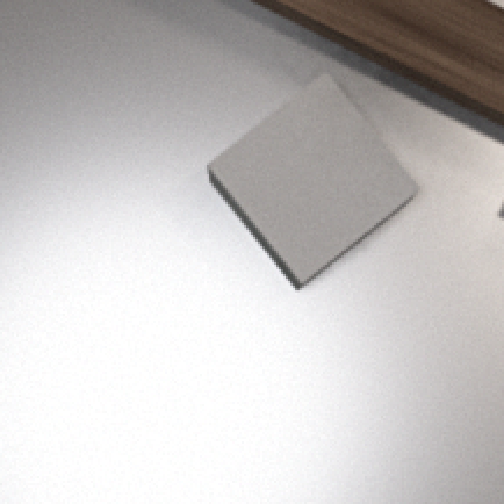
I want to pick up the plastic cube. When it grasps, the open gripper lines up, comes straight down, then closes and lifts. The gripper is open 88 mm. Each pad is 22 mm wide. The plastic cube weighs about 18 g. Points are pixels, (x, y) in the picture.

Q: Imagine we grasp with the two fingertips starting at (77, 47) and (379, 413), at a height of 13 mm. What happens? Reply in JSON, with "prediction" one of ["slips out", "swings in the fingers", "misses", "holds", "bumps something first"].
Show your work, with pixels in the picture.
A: Way in: clear.
The fingers overlap it by 14 mm from their tips.
Width at the pads: 26 mm
Once gripped, the pads press on it head-on.
Weight: about 18 g
Center of mass: (310, 185), 12 mm horizontally from the middle of where it's gripped
The pads can hold that.
Answer: {"prediction": "holds"}
